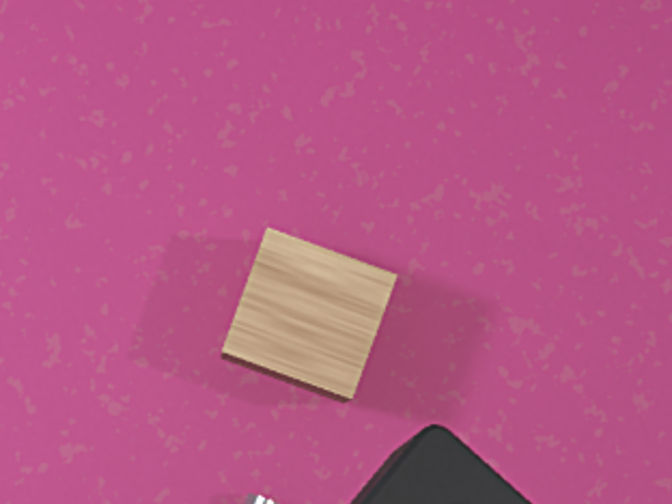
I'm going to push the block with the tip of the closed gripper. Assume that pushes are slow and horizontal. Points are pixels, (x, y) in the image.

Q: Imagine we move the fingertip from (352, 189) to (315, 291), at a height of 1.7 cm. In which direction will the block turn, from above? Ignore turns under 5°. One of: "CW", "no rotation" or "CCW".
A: no rotation
